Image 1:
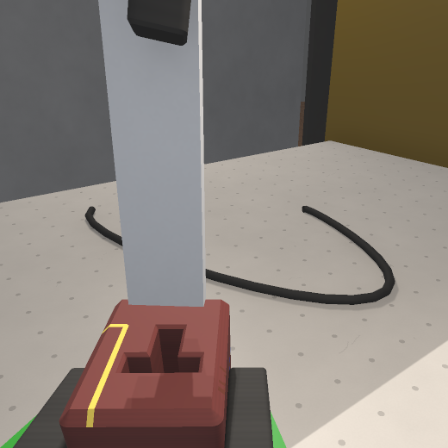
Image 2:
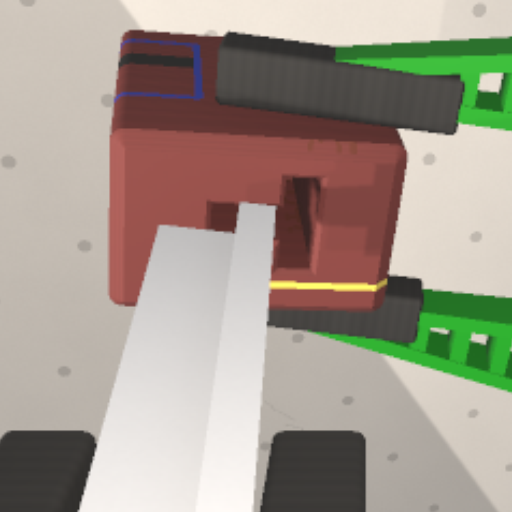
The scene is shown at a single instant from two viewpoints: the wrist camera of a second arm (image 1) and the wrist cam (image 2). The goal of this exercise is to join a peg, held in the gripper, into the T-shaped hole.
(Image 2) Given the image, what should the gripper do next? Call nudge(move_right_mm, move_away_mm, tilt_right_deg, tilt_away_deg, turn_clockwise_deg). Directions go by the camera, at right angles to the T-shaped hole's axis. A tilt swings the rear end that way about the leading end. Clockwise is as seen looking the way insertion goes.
nudge(6.9, 2.4, 6, 2, -1)
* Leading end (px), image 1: (172, 291)
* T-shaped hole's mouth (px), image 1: (165, 346)
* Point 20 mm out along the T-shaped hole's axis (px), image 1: (154, 257)
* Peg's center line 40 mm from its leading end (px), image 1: (161, 73)
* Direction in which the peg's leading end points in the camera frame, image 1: [-0.03, 0.91, 0.41]
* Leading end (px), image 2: (214, 248)
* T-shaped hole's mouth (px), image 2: (264, 225)
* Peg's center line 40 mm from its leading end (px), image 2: (179, 445)
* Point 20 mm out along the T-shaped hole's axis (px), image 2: (275, 304)
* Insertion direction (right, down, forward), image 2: [-0.17, -0.54, 0.82]
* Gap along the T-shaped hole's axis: 0.0090 m
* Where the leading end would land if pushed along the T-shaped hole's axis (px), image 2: (212, 215)
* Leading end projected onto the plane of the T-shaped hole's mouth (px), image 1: (176, 326)
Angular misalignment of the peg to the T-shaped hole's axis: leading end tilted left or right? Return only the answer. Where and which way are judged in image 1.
Left
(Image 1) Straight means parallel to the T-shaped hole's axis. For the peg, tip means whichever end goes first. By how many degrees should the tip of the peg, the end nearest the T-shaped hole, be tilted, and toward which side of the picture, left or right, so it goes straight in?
3° to the right
